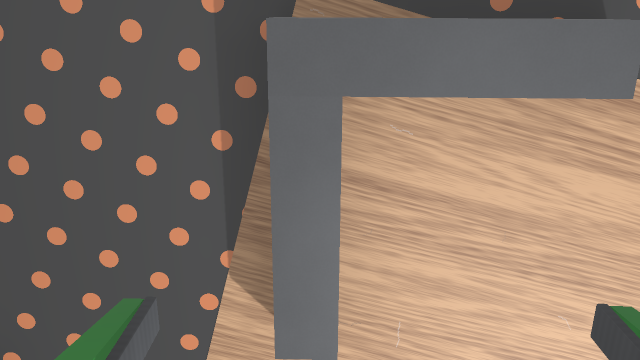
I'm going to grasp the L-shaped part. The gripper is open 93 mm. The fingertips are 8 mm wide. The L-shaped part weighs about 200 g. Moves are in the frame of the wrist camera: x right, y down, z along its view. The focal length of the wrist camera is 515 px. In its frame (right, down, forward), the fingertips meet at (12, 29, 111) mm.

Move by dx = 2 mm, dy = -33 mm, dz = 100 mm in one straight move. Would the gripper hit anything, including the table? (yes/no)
no

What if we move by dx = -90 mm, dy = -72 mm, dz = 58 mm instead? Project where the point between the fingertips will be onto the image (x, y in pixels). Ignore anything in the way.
(81, 50)
